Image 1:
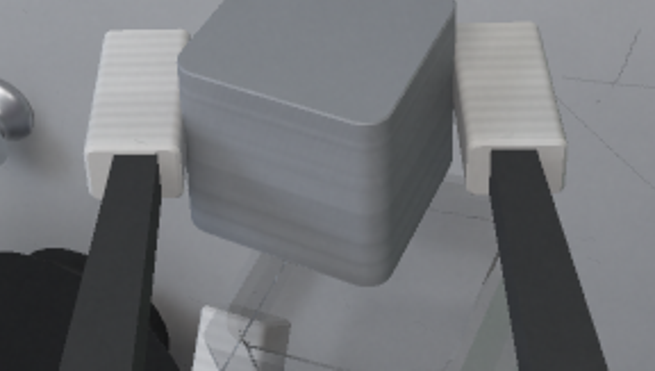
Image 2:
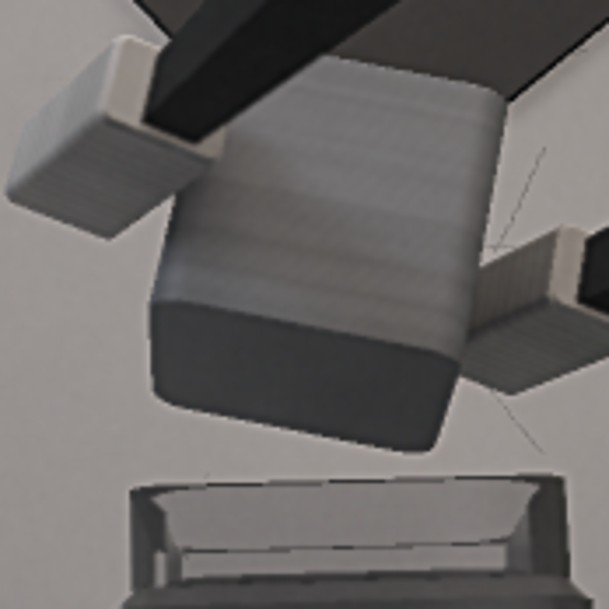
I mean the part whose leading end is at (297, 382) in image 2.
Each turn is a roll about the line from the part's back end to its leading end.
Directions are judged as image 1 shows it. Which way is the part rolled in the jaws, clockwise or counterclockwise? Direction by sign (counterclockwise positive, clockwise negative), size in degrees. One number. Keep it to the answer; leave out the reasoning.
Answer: -25
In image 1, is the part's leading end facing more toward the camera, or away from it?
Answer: Away
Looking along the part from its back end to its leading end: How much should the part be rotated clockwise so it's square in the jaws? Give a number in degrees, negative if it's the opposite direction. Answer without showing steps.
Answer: -25
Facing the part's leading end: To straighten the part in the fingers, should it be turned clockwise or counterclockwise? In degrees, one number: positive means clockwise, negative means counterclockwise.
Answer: 25
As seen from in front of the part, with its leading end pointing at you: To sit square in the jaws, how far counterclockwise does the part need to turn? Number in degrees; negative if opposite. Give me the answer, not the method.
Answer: -25
